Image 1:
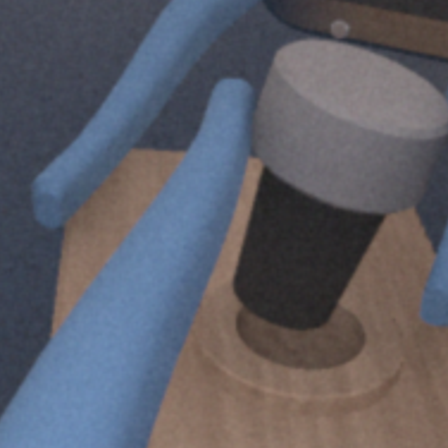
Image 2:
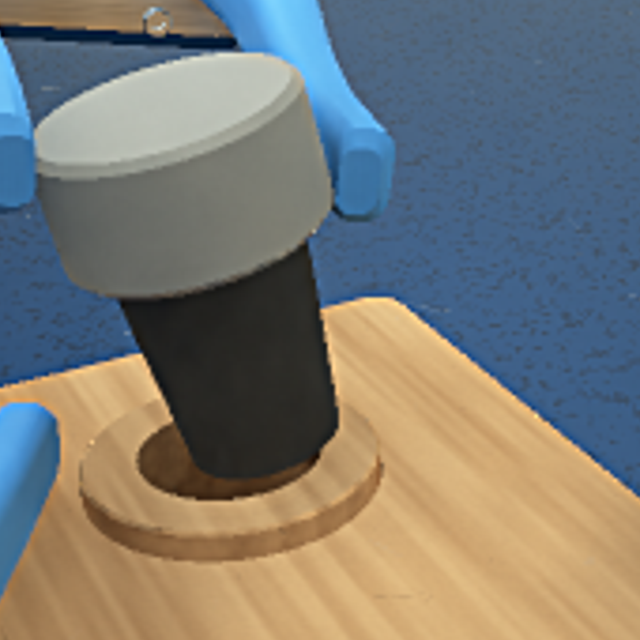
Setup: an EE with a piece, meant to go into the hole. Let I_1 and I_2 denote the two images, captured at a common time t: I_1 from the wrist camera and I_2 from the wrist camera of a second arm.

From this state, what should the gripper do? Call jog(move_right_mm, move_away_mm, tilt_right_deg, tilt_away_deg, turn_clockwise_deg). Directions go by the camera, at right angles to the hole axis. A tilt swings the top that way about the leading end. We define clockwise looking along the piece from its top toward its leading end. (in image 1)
jog(3.9, -3.5, -11, 0, 0)
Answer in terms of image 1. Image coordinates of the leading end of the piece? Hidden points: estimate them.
(282, 296)
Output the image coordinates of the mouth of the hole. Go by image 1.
(301, 328)
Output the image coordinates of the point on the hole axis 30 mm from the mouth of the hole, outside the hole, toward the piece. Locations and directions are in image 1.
(330, 165)
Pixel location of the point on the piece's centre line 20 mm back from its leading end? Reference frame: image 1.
(323, 194)
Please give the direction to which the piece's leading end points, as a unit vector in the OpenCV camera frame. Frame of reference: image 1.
[-0.35, 0.87, 0.33]
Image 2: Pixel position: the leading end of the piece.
(265, 435)
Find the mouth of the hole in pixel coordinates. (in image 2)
(229, 451)
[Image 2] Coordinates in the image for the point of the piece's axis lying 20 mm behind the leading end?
(216, 282)
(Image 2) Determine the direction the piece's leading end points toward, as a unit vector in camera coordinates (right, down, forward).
[0.23, 0.84, 0.49]
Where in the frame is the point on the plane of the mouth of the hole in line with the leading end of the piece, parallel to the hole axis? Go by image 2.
(268, 460)
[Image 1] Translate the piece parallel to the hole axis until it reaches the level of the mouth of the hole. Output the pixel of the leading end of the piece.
(279, 313)
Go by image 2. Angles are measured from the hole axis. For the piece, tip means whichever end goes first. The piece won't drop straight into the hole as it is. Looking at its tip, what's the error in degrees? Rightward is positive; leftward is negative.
+11°
